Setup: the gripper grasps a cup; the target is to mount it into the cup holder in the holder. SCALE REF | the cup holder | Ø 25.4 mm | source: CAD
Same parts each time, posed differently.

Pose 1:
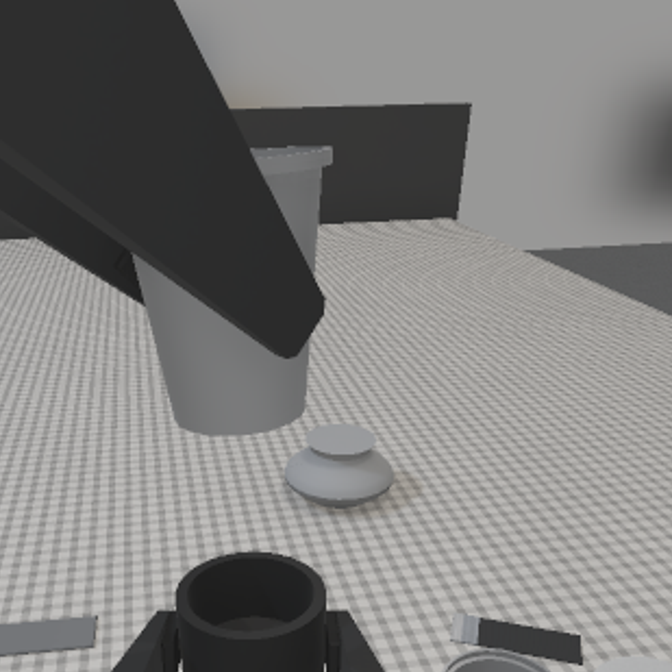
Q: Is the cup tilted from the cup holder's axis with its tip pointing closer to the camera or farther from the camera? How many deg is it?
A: 0°

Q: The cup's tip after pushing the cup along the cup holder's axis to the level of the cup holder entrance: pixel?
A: (246, 584)

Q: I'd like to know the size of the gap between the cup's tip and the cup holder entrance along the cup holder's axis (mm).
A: 37.2

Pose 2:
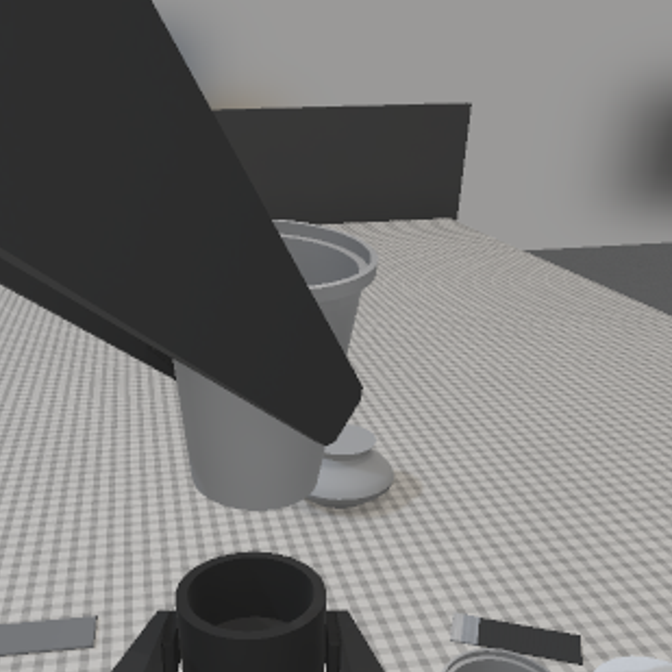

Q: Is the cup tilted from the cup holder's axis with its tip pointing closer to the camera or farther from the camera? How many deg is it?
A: 8° farther

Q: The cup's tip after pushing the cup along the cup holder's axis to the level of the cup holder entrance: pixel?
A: (258, 587)

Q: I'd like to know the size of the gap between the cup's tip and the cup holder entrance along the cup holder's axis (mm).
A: 25.4

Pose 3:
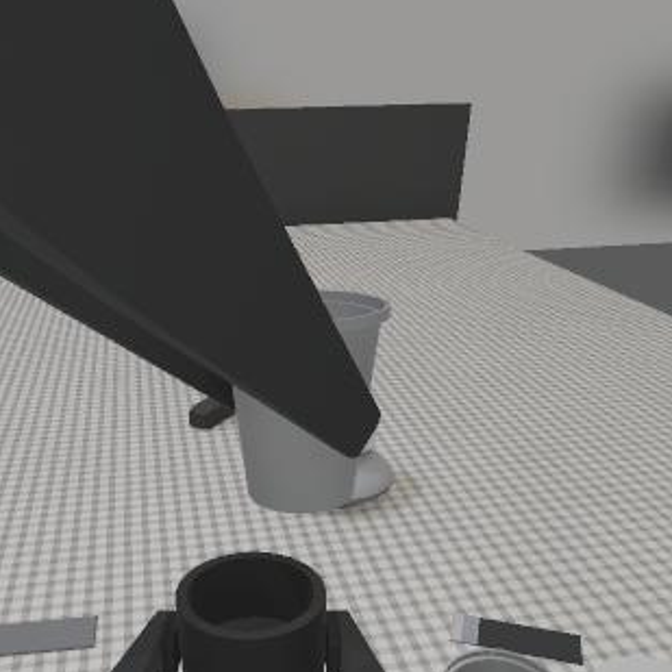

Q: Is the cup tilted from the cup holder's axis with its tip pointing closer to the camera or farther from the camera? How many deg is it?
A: 2° closer

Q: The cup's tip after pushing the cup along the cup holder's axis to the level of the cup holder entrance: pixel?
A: (300, 532)

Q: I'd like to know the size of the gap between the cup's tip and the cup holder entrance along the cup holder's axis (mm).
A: 10.7

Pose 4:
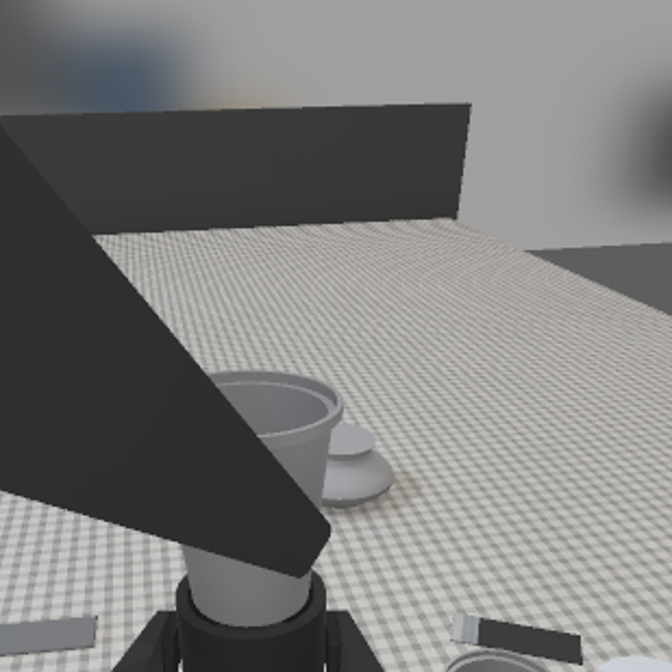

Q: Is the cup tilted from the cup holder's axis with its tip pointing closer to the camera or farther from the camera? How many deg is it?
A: 0°

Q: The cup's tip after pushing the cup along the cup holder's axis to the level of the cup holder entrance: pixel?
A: (250, 591)

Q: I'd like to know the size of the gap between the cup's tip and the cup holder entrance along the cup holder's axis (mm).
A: 0.2

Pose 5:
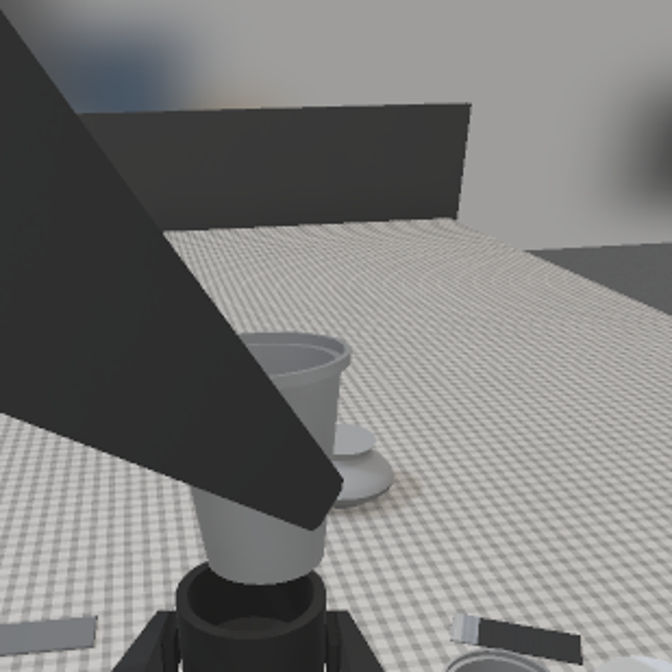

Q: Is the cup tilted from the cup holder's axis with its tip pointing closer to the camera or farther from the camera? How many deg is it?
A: 3° closer

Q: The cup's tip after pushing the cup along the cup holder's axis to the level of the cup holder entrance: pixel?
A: (266, 582)

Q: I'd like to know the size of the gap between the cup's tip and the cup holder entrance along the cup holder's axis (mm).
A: 7.0

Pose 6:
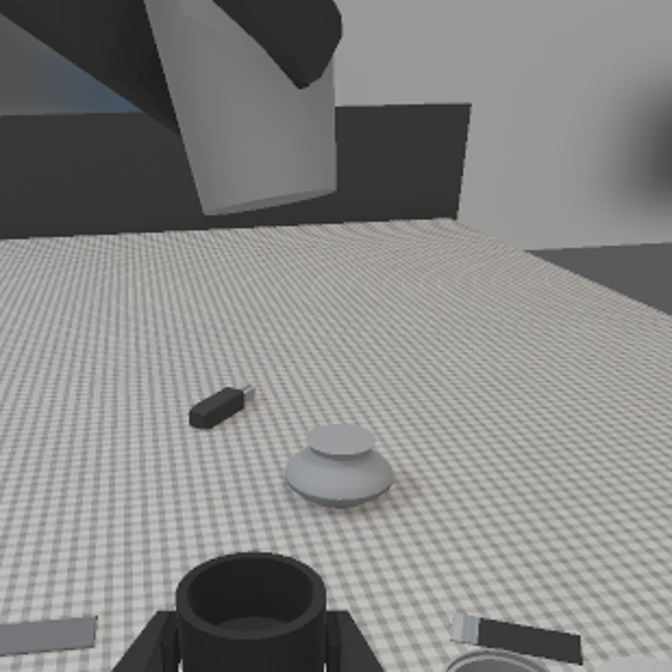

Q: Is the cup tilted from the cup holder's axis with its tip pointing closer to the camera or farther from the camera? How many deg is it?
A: 9° closer

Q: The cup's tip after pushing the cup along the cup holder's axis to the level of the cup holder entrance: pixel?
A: (275, 543)

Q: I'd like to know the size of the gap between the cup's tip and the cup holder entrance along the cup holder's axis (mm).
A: 69.0

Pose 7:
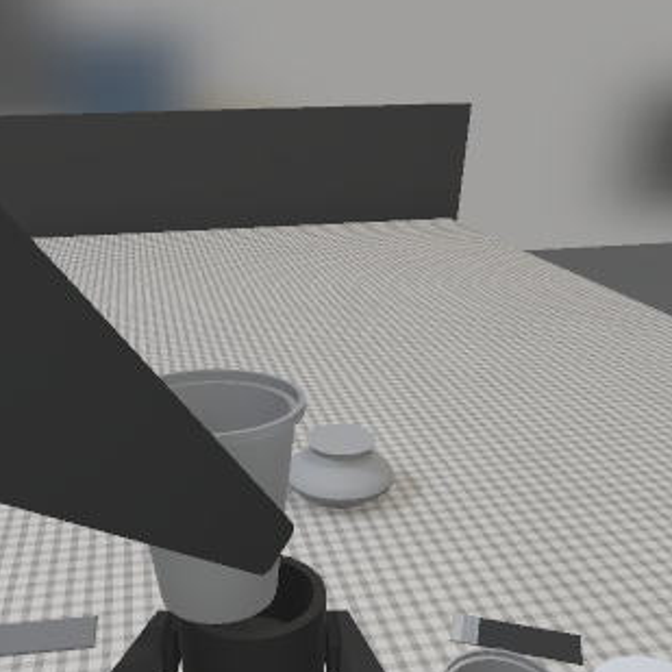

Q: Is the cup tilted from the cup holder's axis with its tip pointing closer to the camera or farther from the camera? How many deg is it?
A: 0°

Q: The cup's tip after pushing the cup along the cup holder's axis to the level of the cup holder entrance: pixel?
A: (218, 589)

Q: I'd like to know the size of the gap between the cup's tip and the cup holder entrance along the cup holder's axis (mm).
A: 0.2

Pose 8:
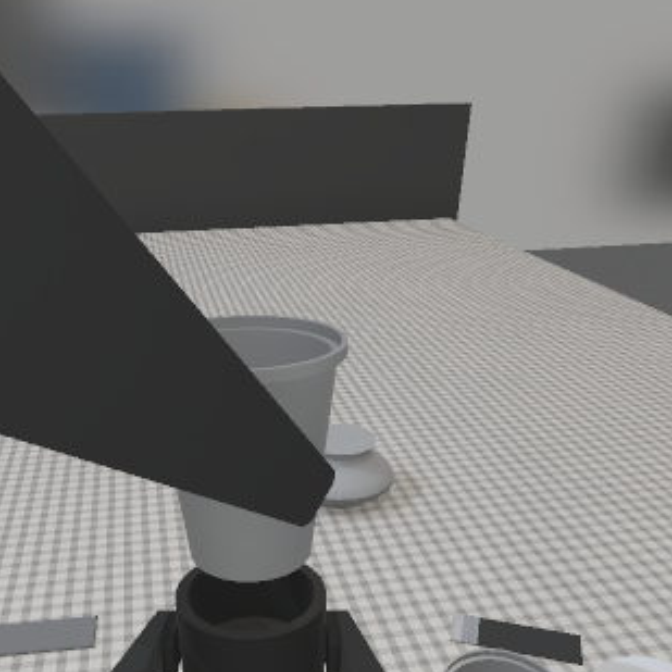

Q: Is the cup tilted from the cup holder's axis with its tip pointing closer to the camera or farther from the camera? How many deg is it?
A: 0°

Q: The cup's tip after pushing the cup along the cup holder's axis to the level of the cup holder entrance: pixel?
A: (252, 593)

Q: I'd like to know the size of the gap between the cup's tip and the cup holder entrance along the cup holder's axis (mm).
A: 10.7
